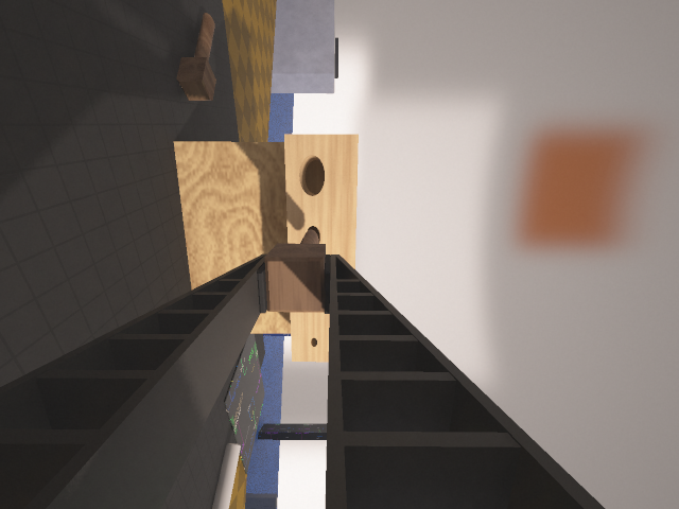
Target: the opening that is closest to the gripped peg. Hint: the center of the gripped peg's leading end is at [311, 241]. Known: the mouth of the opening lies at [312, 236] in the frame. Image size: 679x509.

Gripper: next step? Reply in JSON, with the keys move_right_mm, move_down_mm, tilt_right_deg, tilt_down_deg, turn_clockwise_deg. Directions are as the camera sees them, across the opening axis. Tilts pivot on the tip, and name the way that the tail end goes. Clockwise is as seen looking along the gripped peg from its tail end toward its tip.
{"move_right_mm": 0.0, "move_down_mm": 0.0, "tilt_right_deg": 0, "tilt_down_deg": 0, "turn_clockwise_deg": 0}

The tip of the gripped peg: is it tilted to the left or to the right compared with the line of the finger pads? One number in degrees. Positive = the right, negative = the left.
-0.1
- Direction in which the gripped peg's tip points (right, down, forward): [0.00, -0.25, 0.97]
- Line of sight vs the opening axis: 10.7 deg

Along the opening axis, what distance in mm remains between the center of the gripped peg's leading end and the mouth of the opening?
Unclear from nearly end-on: about 0 to 15 mm. A side view would help.
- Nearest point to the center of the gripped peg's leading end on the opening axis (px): [311, 241]
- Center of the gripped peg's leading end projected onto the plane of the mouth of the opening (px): [312, 236]
